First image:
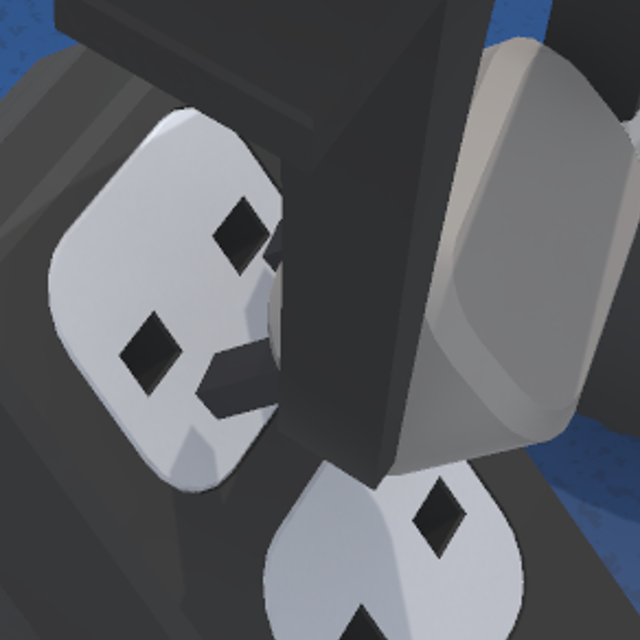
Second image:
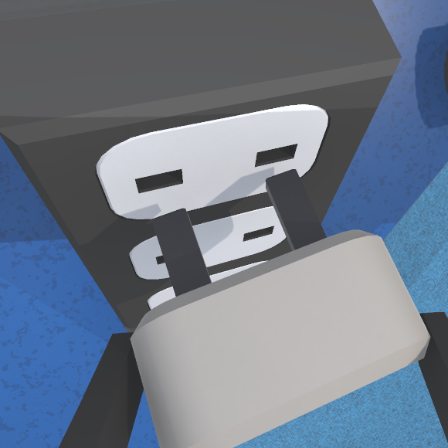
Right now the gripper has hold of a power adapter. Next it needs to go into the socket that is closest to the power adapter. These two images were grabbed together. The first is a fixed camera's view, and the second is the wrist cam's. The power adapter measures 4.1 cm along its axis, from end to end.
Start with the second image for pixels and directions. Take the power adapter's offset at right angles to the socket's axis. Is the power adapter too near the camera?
No
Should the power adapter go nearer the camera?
Yes
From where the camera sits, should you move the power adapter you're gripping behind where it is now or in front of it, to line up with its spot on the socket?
In front
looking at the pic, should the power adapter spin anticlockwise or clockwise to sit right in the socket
clockwise
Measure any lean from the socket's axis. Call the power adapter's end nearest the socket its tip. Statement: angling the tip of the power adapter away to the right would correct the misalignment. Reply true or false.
true
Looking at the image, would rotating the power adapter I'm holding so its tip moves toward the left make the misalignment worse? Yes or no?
Yes
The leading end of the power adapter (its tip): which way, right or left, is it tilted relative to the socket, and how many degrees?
Left, 4°
